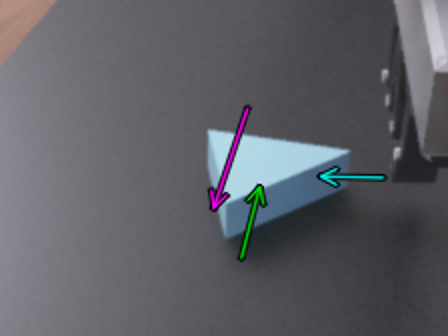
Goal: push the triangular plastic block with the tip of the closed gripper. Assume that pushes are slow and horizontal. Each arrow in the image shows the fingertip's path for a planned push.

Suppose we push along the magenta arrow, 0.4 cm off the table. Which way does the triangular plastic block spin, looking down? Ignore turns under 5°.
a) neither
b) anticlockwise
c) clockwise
b

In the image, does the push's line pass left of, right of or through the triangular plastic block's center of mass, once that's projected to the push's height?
Left of it

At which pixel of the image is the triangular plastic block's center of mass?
(261, 178)

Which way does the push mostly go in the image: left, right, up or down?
down

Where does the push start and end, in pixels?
From (247, 108) to (213, 207)
